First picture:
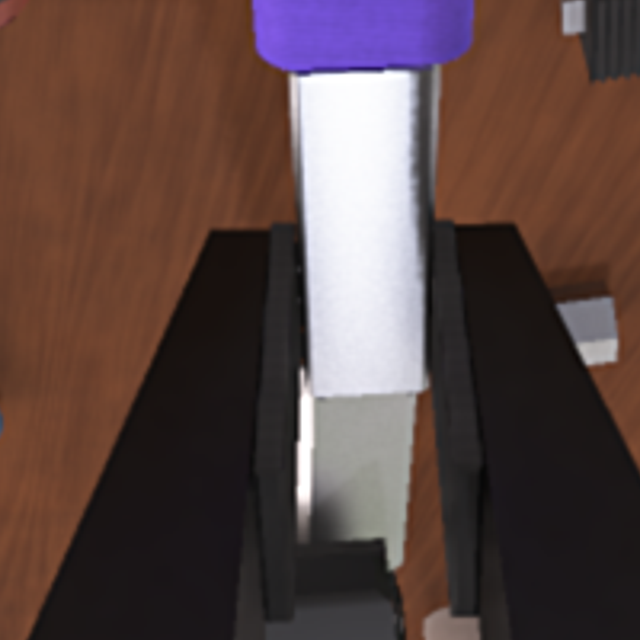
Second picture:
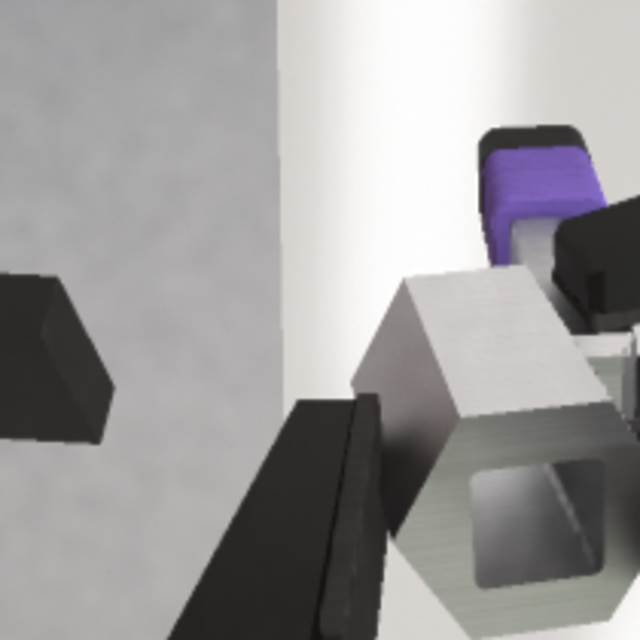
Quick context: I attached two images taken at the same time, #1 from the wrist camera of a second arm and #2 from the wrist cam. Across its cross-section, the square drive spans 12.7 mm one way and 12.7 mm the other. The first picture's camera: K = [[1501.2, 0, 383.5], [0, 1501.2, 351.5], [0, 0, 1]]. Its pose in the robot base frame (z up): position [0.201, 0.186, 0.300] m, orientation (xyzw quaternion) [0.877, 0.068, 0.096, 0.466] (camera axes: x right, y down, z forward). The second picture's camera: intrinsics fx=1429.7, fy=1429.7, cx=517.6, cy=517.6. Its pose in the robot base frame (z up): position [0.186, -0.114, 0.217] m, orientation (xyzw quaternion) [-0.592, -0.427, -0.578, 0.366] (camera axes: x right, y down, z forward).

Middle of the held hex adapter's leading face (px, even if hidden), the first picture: (307, 289)
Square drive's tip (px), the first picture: (363, 361)
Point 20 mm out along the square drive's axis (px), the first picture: (364, 479)
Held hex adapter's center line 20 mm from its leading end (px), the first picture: (305, 420)
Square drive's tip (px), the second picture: (587, 388)
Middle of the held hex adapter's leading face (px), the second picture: (468, 367)
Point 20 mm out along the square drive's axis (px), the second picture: (609, 470)
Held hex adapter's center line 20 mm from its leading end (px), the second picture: (501, 440)
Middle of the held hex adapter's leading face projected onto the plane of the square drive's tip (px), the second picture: (467, 355)
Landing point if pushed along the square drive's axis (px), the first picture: (306, 268)
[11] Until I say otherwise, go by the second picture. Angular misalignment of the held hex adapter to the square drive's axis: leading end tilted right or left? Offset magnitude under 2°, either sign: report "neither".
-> Left
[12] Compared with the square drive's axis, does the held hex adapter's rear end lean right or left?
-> Right
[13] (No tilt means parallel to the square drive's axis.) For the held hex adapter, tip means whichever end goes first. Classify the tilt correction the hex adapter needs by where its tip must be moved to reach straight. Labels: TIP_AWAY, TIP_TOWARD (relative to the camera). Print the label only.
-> TIP_TOWARD
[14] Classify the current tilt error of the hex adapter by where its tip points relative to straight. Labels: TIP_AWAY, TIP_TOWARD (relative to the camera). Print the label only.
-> TIP_AWAY
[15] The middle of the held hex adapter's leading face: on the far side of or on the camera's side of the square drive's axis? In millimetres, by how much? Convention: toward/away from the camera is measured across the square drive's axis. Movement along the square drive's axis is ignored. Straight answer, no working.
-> 7.7 mm to the camera's side
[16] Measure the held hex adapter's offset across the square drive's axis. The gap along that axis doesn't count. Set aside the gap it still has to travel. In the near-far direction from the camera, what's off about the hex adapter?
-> It's too near the camera.
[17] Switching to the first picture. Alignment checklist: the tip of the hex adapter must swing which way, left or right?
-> left
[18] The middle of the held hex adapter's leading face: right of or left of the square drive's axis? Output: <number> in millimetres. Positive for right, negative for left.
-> -5.9
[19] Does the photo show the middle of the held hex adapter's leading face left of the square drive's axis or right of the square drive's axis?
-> Left
